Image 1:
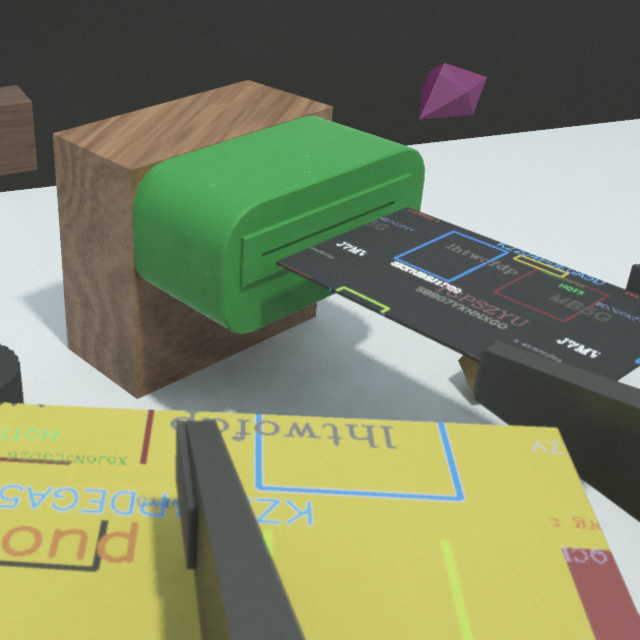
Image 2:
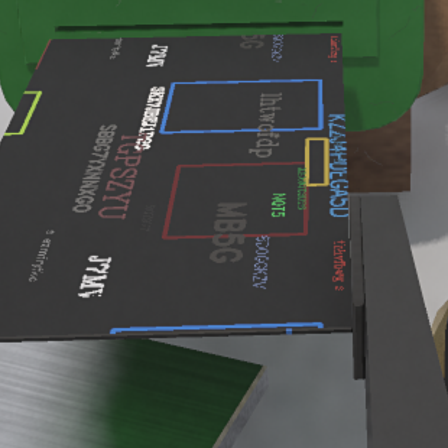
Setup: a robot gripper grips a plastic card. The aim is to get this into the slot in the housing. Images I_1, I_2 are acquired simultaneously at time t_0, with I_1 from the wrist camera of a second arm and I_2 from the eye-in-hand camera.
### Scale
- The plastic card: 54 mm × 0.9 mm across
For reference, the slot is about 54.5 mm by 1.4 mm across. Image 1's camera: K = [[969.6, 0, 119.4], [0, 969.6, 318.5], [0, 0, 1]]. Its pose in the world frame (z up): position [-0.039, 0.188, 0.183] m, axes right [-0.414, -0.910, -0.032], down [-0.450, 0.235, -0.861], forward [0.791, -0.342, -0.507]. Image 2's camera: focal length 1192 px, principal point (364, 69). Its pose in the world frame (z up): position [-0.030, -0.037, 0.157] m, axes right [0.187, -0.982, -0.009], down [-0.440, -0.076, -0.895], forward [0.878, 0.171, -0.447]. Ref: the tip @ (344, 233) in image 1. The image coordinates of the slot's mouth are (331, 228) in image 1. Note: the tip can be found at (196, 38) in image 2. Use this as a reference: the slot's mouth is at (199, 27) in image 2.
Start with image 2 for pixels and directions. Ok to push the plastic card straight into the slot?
Yes. It's lined up and straight, so push it straight in.
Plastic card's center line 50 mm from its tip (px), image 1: (500, 300)
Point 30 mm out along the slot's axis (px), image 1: (417, 265)
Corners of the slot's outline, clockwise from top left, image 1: (264, 252), (392, 201), (392, 205), (264, 257)
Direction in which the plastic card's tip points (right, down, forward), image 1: [-0.60, -0.39, 0.70]
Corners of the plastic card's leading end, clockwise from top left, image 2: (57, 38), (334, 32), (334, 37), (58, 43)
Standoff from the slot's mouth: 4.9 mm
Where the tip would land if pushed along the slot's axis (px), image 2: (199, 27)
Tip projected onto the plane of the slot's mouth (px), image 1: (331, 228)
